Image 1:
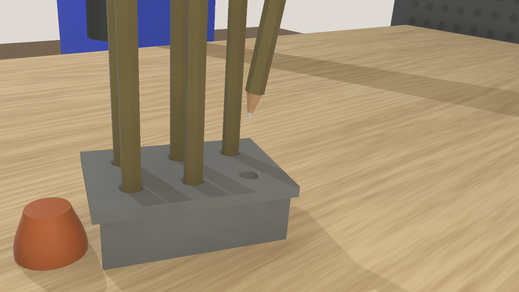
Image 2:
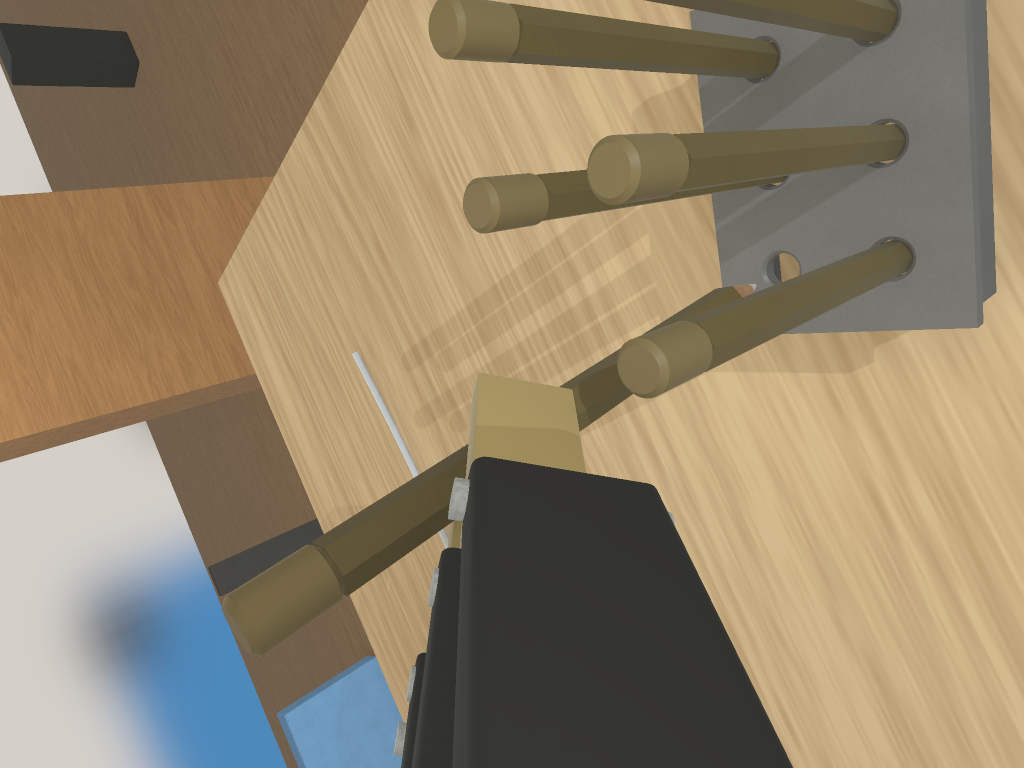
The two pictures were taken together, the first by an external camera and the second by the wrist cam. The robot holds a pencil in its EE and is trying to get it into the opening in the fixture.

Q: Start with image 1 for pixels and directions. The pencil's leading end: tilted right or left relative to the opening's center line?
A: Left

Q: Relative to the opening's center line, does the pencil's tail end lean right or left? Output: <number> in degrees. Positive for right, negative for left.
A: 9

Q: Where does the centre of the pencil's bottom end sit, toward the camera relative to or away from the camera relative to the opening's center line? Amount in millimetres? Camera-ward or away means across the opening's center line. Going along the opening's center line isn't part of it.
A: Away, 5.1 mm

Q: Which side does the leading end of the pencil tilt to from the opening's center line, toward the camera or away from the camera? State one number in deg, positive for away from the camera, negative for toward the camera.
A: -1

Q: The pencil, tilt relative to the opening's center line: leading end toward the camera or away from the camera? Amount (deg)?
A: Toward, 1°
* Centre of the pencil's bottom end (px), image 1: (248, 118)
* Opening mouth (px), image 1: (249, 174)
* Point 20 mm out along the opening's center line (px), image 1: (251, 137)
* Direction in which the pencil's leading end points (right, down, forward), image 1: [-0.22, 0.91, 0.34]
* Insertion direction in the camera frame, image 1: [-0.07, 0.92, 0.37]
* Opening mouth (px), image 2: (781, 270)
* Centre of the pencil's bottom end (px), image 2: (754, 285)
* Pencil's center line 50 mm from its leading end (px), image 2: (644, 359)
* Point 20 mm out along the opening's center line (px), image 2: (749, 282)
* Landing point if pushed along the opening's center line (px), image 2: (800, 268)
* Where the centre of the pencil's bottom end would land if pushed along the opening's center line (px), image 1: (245, 169)

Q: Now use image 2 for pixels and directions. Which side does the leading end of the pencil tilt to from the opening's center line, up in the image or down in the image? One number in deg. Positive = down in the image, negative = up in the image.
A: -8

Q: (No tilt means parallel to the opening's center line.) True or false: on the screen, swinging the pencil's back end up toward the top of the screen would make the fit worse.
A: False
